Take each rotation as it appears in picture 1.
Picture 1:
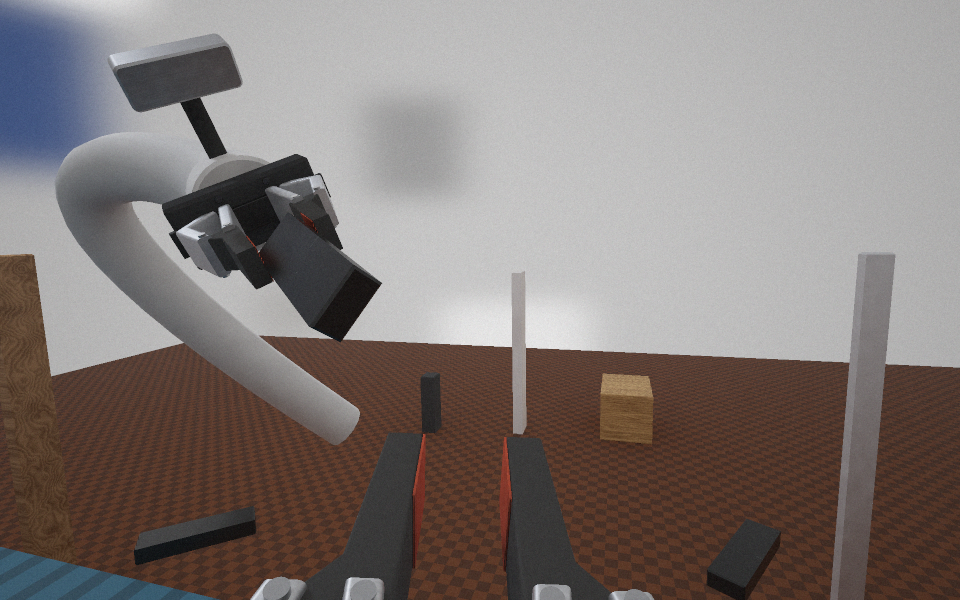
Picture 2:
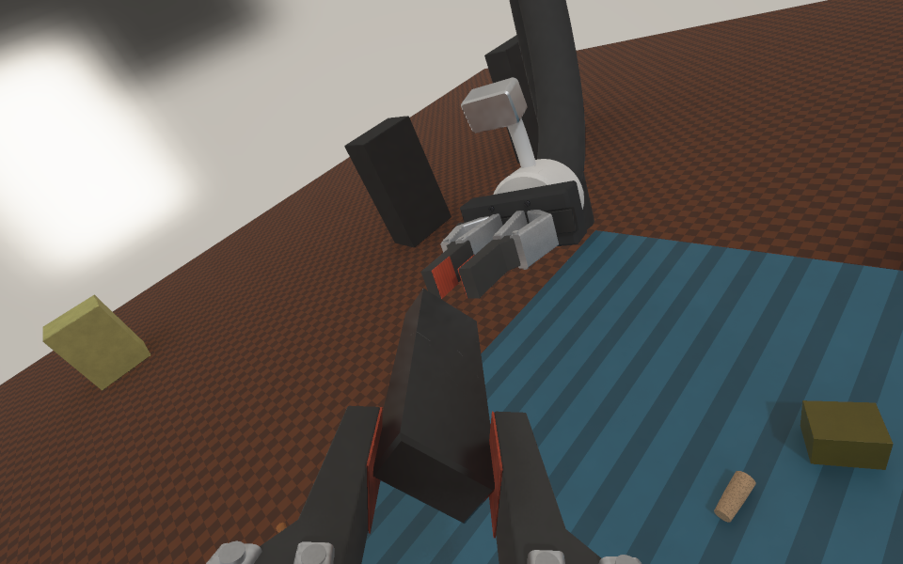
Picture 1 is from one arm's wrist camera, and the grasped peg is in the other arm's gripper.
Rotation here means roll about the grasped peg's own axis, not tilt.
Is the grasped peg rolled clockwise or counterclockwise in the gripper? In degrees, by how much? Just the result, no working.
31 degrees counterclockwise
